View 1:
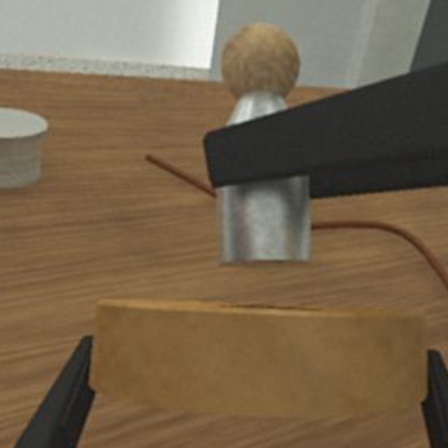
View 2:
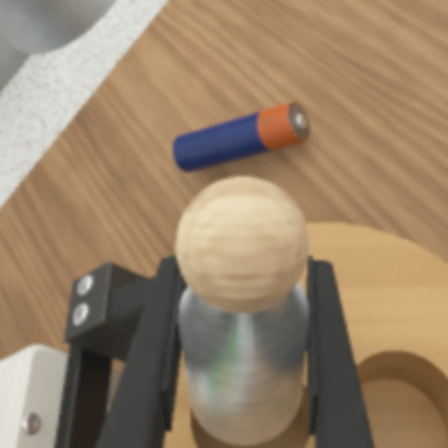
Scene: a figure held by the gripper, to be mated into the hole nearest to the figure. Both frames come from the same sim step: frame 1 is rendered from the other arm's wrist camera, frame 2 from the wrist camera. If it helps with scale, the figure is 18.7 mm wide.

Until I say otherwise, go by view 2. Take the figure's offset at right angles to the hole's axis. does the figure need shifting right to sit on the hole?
yes

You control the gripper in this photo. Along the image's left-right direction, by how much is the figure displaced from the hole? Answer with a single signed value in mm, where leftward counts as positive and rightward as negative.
+1.0 mm

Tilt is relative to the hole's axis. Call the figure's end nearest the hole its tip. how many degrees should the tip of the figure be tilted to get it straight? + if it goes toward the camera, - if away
-3.8°

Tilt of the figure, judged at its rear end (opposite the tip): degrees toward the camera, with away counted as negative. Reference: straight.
-3.8°

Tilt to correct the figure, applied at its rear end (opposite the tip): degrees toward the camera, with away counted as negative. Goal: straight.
3.8°

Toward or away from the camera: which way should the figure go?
Toward the camera

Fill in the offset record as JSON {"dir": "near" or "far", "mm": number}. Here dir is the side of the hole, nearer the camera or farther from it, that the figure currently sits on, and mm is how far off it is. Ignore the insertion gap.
{"dir": "far", "mm": 1.5}

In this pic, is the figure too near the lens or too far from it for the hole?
Too far
